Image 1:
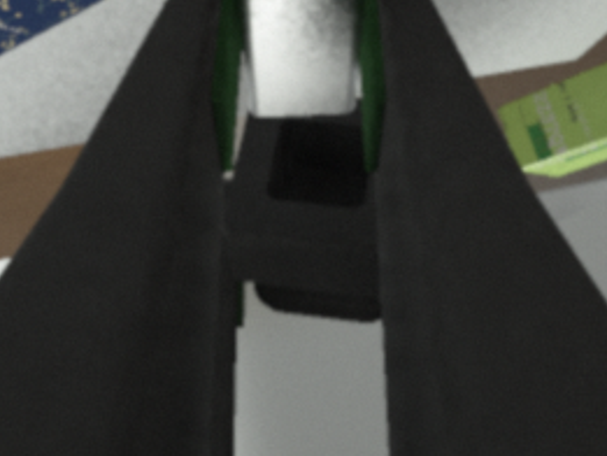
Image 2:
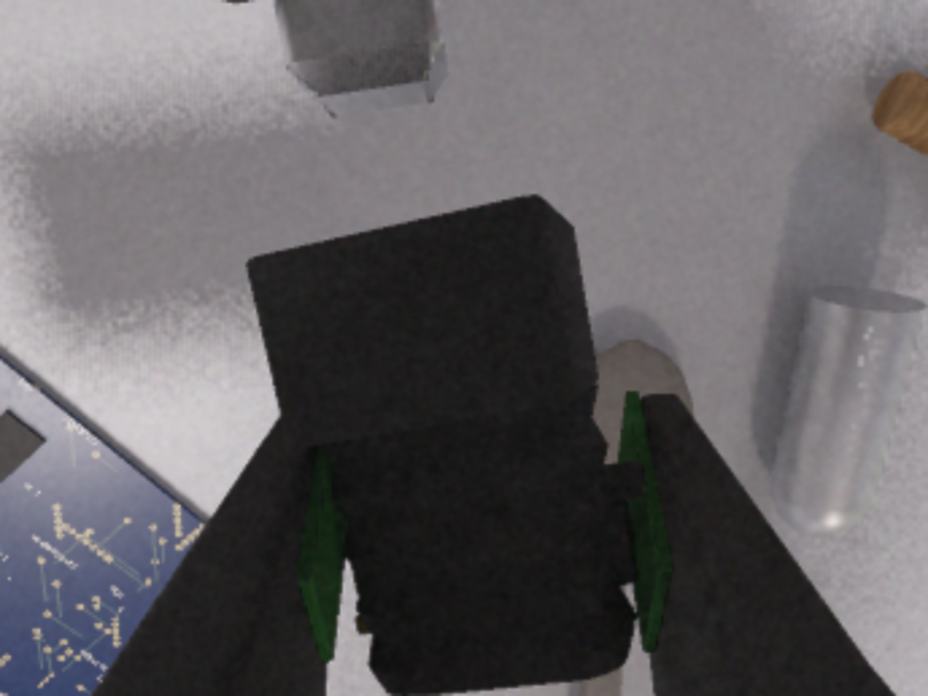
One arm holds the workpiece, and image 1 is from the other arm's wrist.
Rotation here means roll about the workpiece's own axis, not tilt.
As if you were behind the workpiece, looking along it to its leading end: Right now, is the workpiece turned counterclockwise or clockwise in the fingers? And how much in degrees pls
Counterclockwise, 12°
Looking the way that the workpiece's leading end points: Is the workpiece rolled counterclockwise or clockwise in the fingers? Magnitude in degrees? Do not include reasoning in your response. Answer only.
Counterclockwise, 12°
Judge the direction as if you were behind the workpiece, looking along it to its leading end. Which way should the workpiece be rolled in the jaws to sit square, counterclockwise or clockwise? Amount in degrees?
Clockwise, 12°
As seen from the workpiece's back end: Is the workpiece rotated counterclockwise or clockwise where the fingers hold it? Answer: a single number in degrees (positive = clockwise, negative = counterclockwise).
-12
